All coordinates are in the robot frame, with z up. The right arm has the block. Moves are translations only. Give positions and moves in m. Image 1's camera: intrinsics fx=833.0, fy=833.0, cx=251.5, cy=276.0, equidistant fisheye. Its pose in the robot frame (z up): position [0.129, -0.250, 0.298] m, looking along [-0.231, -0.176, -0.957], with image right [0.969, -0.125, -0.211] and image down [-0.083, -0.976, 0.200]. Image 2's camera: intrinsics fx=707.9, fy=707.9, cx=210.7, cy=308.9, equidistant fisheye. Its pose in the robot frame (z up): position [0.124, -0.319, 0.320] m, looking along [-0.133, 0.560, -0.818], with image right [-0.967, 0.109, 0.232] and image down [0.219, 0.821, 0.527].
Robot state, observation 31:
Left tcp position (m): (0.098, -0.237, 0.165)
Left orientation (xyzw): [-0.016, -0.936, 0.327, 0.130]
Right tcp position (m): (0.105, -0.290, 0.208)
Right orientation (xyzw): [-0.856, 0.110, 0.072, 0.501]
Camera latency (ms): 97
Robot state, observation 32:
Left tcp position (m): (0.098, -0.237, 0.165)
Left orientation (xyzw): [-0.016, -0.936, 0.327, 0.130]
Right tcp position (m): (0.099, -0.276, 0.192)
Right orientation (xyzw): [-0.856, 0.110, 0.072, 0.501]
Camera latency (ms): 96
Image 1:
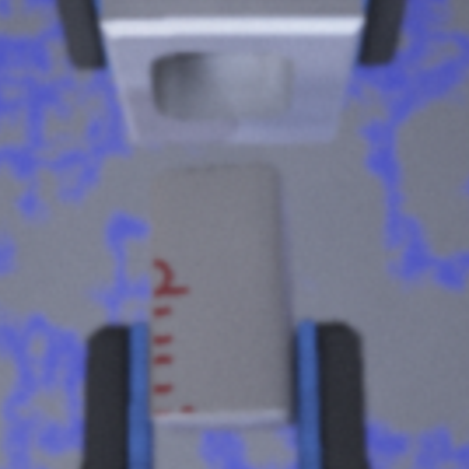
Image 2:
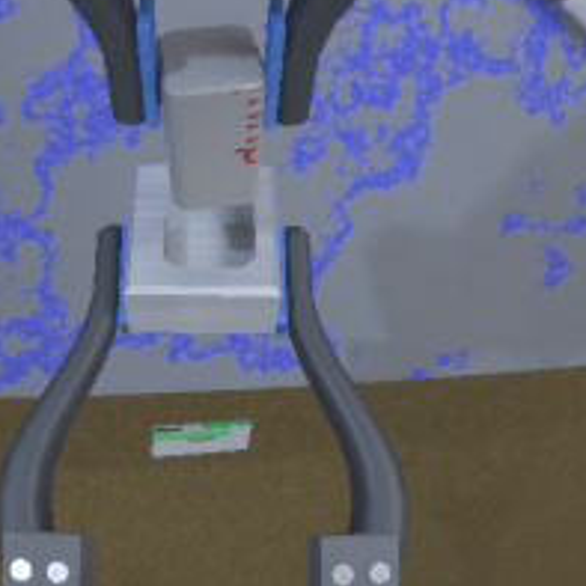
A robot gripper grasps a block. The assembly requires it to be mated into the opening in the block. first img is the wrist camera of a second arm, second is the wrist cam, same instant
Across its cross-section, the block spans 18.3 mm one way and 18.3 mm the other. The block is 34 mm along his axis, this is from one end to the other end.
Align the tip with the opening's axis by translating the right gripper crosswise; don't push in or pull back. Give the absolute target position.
(0.100, -0.275, 0.195)

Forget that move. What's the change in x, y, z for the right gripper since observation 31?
(-0.006, 0.014, -0.016)
